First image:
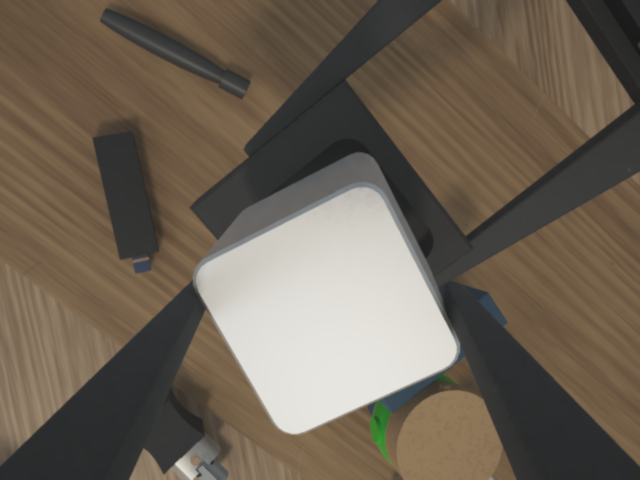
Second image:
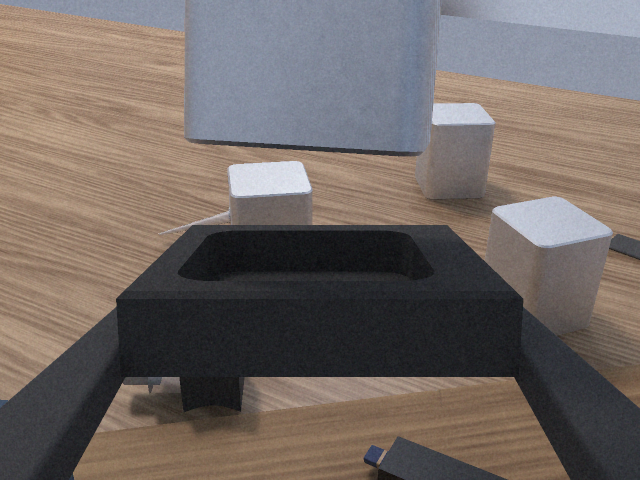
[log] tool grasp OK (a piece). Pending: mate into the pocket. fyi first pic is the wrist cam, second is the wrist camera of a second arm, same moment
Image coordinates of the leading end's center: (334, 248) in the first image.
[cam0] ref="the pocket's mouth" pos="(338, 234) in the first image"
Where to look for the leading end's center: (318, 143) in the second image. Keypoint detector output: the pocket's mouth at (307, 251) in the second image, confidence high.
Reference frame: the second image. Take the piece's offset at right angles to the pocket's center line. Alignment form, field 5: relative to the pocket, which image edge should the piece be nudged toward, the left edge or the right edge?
Left edge

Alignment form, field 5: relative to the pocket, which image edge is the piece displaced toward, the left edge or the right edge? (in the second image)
Right edge

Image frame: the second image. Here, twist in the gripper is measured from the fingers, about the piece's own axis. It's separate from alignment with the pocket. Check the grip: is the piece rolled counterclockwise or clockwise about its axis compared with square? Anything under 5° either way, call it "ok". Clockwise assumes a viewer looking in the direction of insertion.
Counterclockwise

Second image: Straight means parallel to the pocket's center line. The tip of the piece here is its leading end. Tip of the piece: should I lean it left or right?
Right.

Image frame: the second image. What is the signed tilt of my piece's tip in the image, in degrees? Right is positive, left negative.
-3°

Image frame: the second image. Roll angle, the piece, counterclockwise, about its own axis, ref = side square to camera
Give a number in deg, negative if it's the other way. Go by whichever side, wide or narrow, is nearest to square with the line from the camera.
-11

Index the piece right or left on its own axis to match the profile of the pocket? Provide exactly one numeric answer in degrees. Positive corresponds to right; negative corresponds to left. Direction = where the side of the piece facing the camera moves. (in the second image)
11

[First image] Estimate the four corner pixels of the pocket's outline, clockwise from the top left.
(233, 222), (351, 128), (442, 246), (326, 331)

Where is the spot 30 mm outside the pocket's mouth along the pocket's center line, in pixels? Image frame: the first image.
(339, 260)

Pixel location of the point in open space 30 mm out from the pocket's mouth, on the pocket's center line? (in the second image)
(307, 118)

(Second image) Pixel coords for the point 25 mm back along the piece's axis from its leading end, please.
(324, 25)

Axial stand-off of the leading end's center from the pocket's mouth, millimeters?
24 mm

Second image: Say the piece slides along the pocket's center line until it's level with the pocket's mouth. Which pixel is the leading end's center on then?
(318, 251)

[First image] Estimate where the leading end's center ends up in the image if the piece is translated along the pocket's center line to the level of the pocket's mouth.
(333, 228)

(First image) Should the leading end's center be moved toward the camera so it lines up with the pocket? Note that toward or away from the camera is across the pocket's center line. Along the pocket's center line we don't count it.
No

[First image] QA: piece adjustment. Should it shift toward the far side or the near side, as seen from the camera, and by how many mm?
Far side, 2 mm
